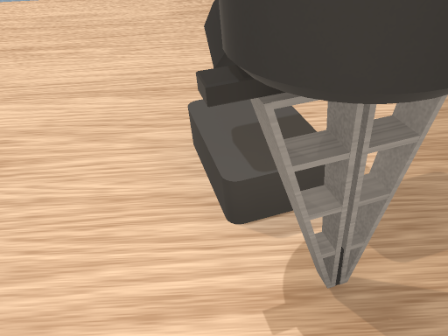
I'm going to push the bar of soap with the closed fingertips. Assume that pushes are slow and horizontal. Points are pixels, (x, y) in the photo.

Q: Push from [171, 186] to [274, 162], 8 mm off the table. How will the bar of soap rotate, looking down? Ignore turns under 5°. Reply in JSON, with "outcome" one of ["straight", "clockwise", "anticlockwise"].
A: {"outcome": "anticlockwise"}
